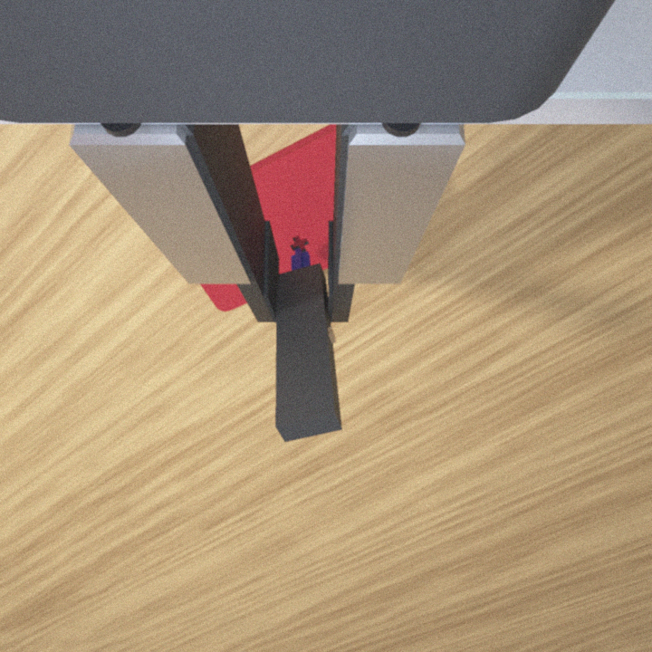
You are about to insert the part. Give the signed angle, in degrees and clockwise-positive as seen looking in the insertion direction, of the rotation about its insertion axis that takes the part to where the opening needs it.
-10°
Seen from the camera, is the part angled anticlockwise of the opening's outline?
No
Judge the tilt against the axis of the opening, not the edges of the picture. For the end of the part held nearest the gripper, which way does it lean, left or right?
right
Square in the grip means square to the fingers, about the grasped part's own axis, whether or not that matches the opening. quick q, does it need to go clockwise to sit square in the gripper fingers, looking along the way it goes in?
yes
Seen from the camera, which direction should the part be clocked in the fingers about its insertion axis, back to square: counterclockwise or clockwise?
clockwise
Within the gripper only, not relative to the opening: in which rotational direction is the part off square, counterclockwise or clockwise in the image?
Counterclockwise
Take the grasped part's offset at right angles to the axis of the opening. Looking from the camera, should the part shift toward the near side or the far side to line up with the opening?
Near side
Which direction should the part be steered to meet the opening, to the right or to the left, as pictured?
It should be steered to the left.
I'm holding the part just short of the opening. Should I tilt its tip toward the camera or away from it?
Away from the camera.
